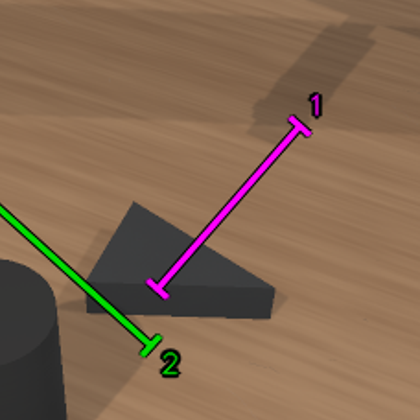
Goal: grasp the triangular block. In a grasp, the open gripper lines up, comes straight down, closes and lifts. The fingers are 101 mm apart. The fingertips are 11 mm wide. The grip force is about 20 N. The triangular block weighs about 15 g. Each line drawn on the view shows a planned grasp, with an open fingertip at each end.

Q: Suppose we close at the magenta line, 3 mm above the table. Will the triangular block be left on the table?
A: Yes
